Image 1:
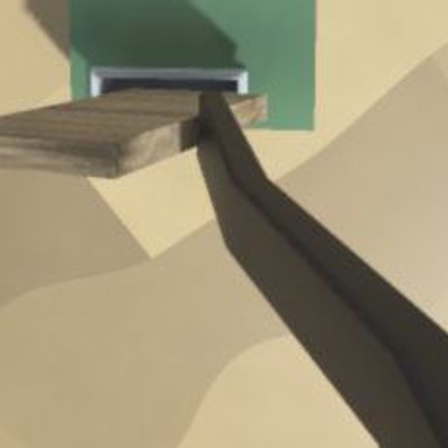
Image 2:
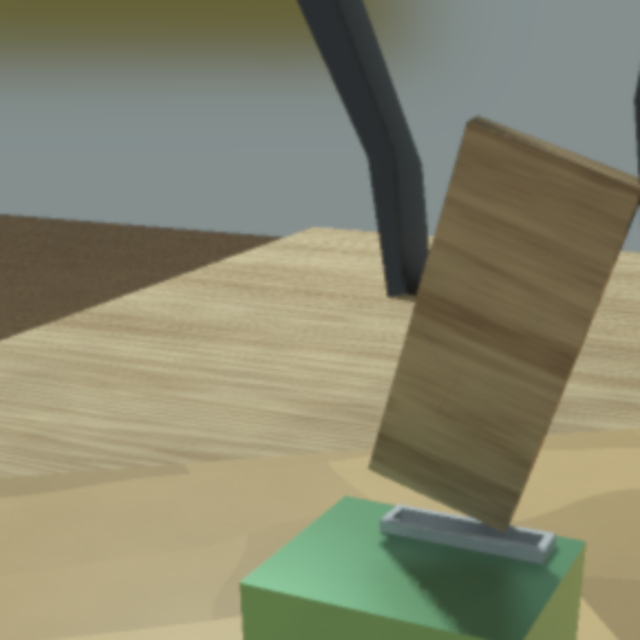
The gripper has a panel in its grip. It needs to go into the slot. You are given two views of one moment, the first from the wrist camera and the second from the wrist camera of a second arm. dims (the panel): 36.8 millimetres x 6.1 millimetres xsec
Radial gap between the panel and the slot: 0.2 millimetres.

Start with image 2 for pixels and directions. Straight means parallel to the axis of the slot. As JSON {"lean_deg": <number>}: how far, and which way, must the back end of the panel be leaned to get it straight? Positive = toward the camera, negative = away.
{"lean_deg": -13}

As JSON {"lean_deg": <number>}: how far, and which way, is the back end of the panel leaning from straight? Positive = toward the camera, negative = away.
{"lean_deg": 13}

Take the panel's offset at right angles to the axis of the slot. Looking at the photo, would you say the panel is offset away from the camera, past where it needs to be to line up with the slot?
Yes

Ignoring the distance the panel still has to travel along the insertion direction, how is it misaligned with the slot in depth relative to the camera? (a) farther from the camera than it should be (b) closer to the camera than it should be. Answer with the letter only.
a

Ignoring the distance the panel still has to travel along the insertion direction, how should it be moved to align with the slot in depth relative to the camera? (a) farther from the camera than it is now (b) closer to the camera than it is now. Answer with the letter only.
b

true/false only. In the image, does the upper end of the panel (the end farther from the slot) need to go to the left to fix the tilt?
true

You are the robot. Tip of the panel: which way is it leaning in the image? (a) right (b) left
b

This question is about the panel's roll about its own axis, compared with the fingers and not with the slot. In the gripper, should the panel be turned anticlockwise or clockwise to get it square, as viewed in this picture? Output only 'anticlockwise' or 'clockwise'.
anticlockwise

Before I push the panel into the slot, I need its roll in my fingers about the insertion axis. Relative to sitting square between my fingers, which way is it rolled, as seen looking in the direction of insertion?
Clockwise

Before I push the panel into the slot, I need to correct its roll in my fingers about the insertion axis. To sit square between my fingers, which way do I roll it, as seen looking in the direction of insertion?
Counterclockwise

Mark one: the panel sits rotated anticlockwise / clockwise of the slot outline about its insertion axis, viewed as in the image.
anticlockwise

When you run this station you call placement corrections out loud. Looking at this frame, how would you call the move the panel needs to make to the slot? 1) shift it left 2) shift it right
2
